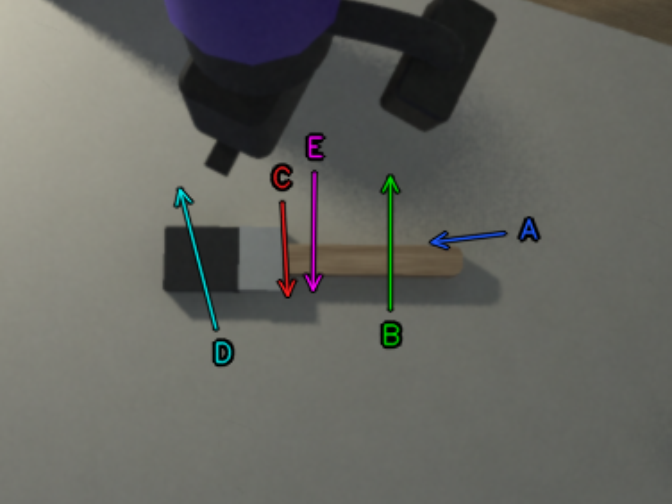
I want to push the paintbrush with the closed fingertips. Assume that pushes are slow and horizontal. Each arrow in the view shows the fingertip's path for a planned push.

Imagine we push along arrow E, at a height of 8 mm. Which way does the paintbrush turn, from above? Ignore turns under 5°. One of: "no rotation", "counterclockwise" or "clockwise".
clockwise
